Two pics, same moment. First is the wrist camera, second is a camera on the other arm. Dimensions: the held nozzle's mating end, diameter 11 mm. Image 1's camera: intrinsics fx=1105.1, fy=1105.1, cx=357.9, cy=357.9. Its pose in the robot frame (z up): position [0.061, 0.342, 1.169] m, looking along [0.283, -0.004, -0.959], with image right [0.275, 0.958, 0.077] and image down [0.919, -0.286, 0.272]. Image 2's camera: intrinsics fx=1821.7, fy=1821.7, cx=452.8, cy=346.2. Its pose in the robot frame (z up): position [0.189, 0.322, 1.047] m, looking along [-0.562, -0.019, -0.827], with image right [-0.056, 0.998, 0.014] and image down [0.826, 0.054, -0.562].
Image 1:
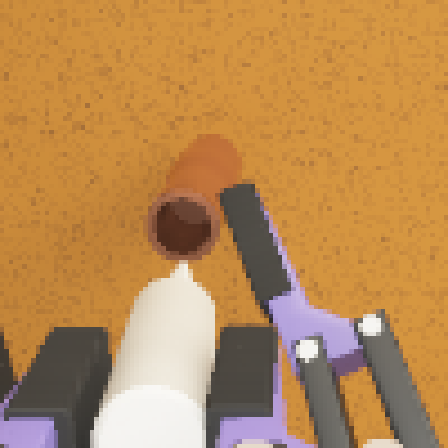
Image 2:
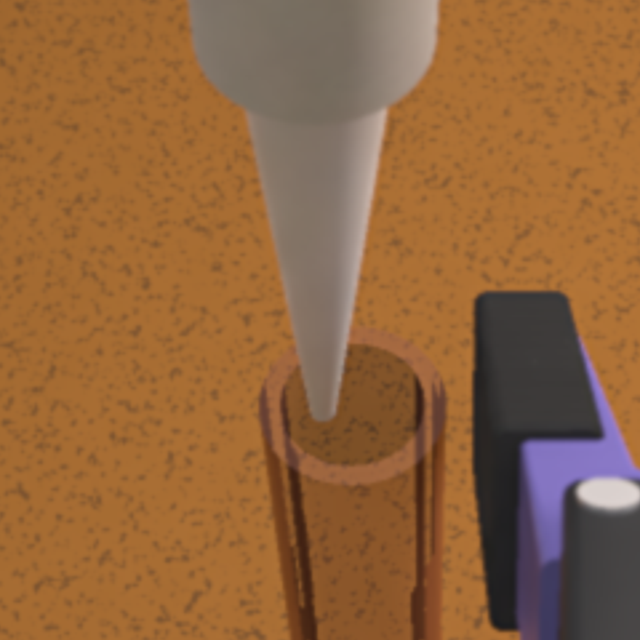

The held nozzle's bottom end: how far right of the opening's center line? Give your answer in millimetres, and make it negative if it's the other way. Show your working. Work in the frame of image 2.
Tip at [322, 410], opening at [352, 403]
Gap along the axis ≈ 10.7 mm
Pushed straight in, it lands at [328, 472]
Its miss has a component of 29.3 px left
Scale that way ≈ 10.58 px/mm
Offset = 29.3 / 10.58 = 2.8 mm
=> -2.8
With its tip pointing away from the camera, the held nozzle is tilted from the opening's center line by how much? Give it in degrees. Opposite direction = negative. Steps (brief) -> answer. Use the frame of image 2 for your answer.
If it were straight, the held nozzle would be seen about 32° from end-on
It's seen about 31° from end-on
Its back end leans 32 - 31 = 1° closer to the camera, so its tip points farther from the camera
=> 1
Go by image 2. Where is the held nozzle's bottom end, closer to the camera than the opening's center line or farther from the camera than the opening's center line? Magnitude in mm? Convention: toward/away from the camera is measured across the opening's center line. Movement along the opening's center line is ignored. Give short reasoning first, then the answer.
Tip at [322, 410], opening at [352, 403]
Gap along the axis ≈ 10.7 mm
Pushed straight in, it lands at [328, 472]
Its miss has a component of 66.6 px closer to the camera
Scale that way ≈ 9.02 px/mm
Offset = 66.6 / 9.02 = 7.4 mm
=> 7.4 mm closer
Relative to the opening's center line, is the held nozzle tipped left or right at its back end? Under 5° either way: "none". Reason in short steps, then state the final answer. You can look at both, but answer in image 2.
Tip at [322, 410]
30 mm back along its center line: [318, 204]
If it were straight, that would be at [305, 197]
The difference has a component of 12.9 px right
At about 13.38 px/mm, that's 12.9 / 13.38 = 1.0 mm
Its back end leans asin(1.0 / 30) = 2° that way, so its tip points left
=> none
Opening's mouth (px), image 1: [182, 226]
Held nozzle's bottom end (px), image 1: [183, 266]
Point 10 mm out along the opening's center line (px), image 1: [179, 233]
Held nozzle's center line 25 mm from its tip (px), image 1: [179, 290]
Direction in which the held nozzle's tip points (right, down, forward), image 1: [-0.12, -0.28, 0.95]
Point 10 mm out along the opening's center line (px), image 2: [349, 344]
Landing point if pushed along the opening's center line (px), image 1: [186, 258]
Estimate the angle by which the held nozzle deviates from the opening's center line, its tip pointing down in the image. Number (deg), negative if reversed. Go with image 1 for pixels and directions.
-1
